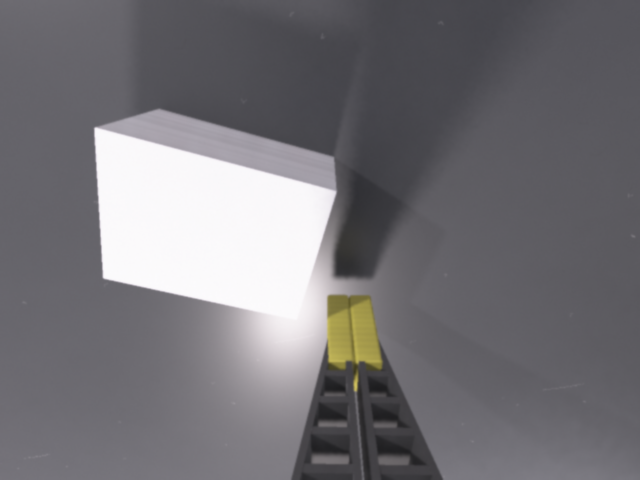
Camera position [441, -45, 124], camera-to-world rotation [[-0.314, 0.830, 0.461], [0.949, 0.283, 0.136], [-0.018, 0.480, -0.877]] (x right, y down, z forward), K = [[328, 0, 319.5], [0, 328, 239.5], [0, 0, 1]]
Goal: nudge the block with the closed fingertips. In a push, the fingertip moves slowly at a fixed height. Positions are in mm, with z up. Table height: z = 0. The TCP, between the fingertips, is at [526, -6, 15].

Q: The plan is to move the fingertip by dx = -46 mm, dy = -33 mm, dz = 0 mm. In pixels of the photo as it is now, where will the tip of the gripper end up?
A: [305, 187]

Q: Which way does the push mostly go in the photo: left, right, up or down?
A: up

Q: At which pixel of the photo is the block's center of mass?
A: [227, 213]

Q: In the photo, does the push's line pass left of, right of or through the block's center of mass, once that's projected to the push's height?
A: Right of it

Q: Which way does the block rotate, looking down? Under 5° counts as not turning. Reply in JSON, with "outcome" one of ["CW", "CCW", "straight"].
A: {"outcome": "CCW"}
